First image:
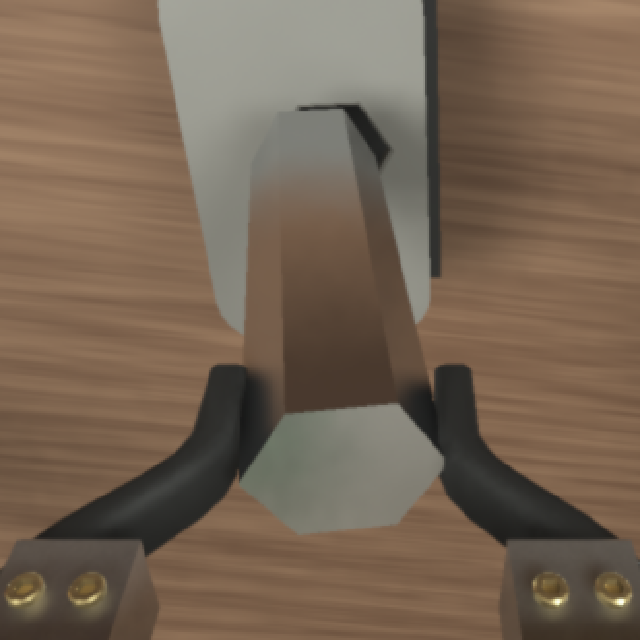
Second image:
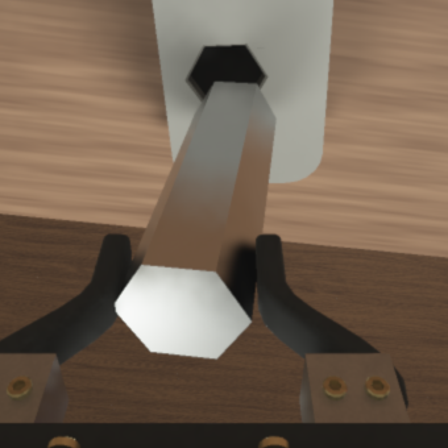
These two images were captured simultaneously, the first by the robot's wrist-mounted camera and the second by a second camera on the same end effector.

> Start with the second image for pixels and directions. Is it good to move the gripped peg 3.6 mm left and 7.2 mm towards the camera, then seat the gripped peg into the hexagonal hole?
Not yet. Swing the gripped peg's back end 7.5° right and 3.6° away from the camera, pivoting on its tip. Roll it 2.5° counterclockwise, as seen from its back end. Then make that move, and guide it straight in.
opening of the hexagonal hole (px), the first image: (333, 153)
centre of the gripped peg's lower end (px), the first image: (313, 160)
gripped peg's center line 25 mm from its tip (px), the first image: (318, 206)
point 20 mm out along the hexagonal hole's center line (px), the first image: (328, 183)
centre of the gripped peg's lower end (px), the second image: (235, 116)
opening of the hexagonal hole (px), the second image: (226, 78)
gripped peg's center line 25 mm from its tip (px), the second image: (227, 145)
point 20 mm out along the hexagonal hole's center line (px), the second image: (226, 100)
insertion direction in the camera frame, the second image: [0.00, -0.58, 0.81]
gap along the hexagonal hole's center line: 20.4 mm
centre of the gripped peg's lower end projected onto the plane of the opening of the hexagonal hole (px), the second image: (234, 93)
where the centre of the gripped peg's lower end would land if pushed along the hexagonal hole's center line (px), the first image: (319, 131)
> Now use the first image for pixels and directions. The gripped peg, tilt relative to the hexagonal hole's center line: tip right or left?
left
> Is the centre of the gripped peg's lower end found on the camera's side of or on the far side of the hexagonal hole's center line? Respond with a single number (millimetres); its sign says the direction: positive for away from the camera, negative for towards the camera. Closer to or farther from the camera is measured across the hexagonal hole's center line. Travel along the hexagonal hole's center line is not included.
-6.1
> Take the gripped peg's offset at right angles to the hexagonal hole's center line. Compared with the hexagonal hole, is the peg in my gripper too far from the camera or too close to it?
It's too close to the camera.
